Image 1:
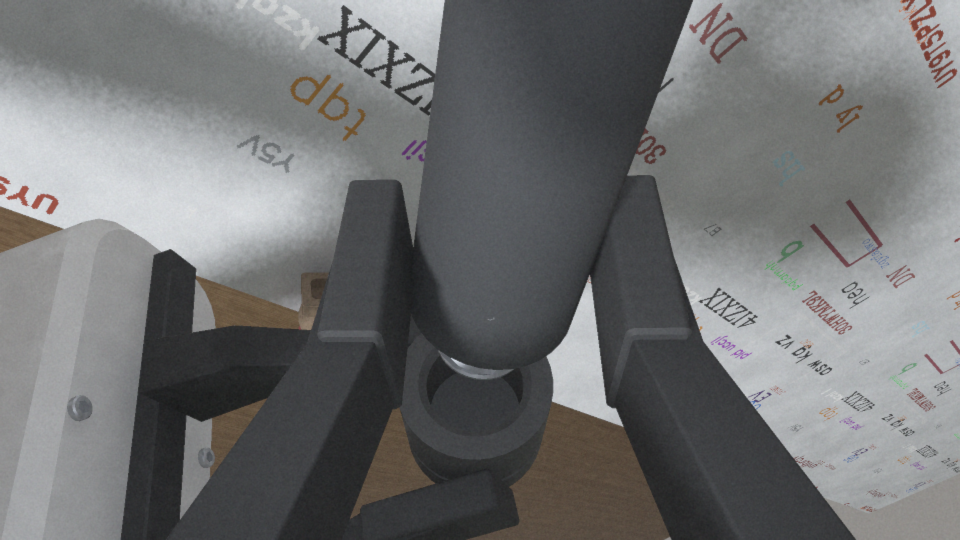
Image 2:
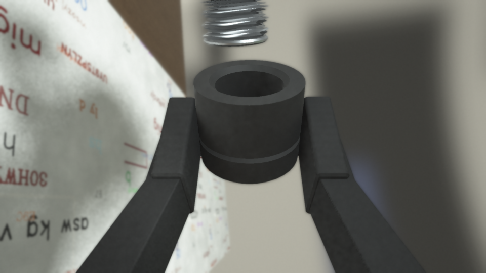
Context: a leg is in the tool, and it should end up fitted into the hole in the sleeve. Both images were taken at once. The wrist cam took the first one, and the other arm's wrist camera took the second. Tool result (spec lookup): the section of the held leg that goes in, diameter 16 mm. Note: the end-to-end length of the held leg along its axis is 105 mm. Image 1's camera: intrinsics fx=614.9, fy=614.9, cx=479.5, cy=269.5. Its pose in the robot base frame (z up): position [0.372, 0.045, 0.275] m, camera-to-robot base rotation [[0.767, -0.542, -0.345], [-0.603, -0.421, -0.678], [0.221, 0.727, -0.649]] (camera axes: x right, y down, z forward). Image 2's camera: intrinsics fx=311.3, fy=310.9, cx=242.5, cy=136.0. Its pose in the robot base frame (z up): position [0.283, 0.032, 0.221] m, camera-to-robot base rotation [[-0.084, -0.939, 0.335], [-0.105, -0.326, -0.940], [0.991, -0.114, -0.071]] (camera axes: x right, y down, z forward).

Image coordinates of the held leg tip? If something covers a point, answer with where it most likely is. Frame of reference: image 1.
(480, 340)
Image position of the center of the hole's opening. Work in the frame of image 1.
(475, 381)
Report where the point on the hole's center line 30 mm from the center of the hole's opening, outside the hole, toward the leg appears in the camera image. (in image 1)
(474, 289)
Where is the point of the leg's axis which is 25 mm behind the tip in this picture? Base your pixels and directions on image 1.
(503, 247)
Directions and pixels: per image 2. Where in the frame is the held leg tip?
(235, 41)
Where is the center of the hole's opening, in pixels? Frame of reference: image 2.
(249, 79)
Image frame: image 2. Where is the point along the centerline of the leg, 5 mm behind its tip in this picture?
(235, 19)
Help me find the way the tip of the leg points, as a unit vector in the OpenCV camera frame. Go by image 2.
[0.03, 0.90, 0.44]
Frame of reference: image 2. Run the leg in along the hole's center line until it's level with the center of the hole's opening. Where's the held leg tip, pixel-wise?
(236, 76)
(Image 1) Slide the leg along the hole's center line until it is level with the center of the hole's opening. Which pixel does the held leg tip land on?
(480, 363)
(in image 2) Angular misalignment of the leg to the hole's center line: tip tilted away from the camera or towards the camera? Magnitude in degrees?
7° towards
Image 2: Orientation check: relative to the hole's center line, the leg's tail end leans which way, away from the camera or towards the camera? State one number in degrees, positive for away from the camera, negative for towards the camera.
7
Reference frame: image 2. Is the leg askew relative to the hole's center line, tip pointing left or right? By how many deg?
1° right
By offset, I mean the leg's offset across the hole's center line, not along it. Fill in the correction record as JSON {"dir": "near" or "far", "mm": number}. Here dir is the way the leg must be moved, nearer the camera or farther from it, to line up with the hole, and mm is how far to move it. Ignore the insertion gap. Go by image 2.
{"dir": "near", "mm": 1.7}
